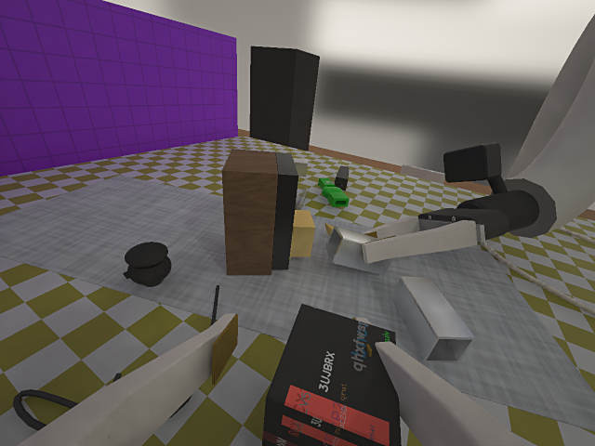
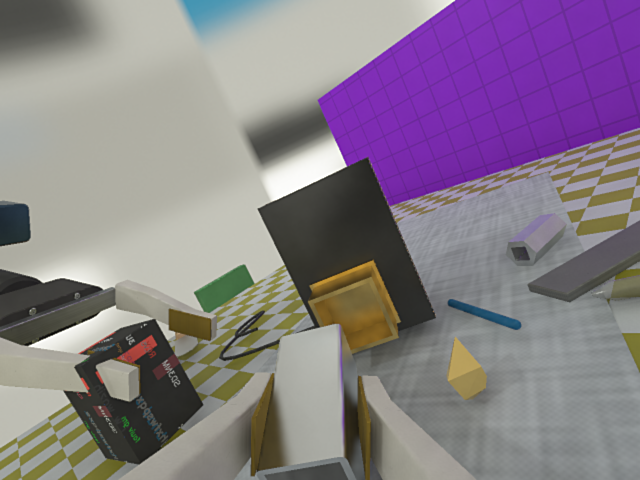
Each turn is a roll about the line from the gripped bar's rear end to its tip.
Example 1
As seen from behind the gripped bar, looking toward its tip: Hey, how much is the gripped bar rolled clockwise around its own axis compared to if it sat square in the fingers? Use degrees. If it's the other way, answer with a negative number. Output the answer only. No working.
-18

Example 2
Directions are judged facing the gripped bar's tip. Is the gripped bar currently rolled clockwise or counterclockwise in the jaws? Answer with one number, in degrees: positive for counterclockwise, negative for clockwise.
-18

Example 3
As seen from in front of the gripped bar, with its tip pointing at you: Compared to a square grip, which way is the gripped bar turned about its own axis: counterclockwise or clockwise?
clockwise

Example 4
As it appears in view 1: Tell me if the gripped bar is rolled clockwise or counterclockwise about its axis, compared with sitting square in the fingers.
clockwise

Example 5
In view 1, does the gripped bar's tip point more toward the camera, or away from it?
toward
